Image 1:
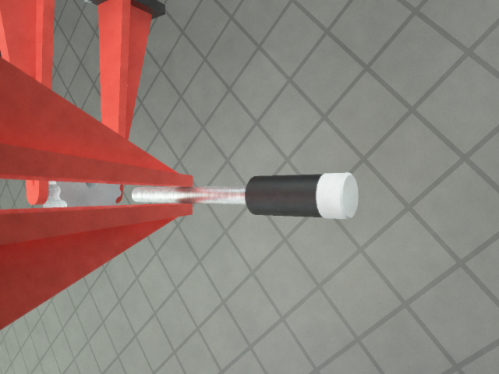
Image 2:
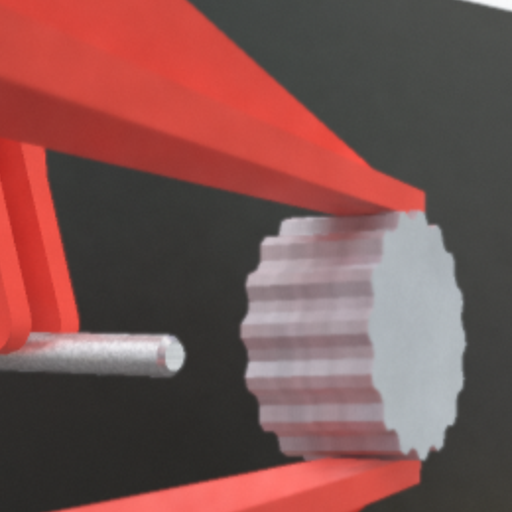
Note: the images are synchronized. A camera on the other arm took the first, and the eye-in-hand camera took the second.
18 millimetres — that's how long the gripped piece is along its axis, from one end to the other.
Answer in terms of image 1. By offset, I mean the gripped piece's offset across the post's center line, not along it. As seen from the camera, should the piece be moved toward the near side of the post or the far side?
far

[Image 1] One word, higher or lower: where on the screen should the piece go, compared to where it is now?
lower

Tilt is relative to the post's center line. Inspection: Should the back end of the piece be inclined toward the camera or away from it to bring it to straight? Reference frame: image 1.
The back end should be inclined 3° away from the camera.

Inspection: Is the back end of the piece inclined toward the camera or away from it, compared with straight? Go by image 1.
The back end is inclined 3° toward the camera.

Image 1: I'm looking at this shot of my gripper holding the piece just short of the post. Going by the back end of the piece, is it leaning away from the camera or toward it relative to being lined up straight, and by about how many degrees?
Toward the camera, 3°
